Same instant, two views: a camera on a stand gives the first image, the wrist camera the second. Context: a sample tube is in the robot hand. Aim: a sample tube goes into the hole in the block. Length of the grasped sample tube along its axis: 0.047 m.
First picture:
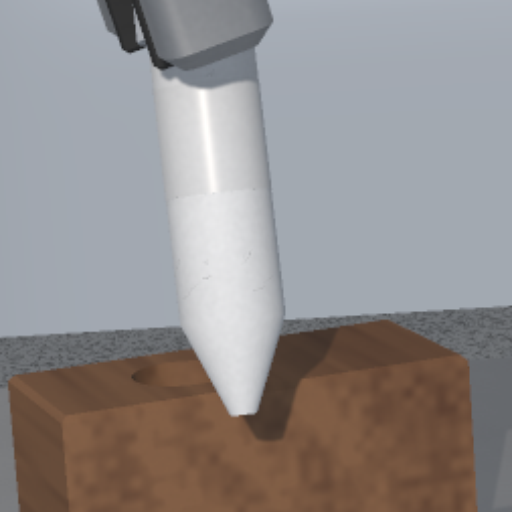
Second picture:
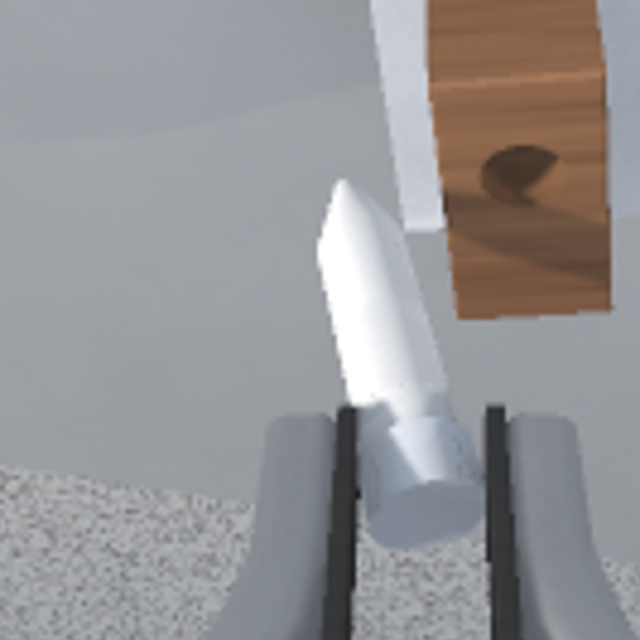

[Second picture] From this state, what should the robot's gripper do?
Swing the sample tube's back end 13 degrees left, pivoting on its tip. Move the sample tube 24 mm right and 1 mm towards the camera. Then slide it straight in.
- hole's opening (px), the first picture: [183, 373]
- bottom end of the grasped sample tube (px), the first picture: [243, 414]
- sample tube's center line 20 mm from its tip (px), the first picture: [221, 224]
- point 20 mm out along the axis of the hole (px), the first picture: [169, 198]
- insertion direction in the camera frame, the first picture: [0.08, 0.98, 0.19]
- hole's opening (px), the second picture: [523, 176]
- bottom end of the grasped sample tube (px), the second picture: [345, 186]
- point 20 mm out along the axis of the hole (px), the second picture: [532, 300]
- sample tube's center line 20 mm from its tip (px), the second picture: [377, 308]
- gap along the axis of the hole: 1 mm
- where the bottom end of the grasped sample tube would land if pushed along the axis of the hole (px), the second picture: [346, 182]
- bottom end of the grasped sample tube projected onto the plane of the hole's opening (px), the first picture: [244, 420]
